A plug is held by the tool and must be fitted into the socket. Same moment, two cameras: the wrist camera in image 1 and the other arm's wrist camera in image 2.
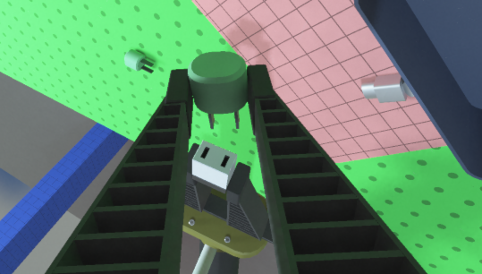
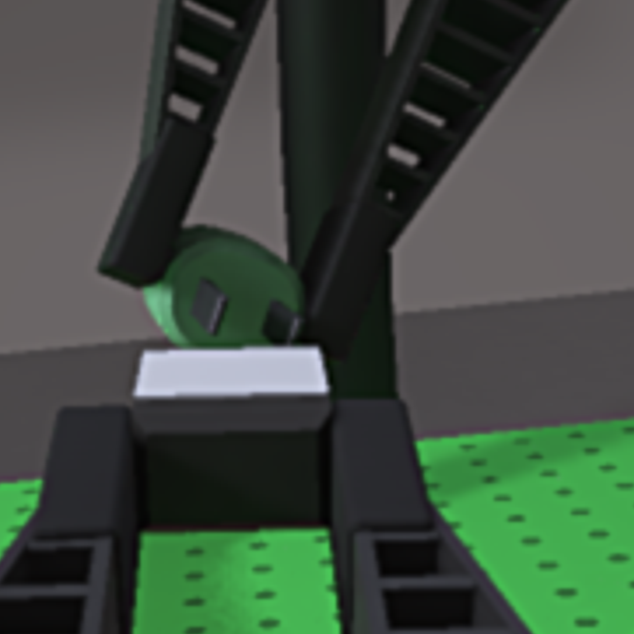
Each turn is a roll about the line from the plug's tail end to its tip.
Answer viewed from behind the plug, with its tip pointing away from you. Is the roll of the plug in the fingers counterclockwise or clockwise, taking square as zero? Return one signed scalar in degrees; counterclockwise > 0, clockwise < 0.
-6
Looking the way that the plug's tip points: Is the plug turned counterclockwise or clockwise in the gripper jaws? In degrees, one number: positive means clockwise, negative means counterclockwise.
6
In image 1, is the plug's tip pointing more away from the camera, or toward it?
away
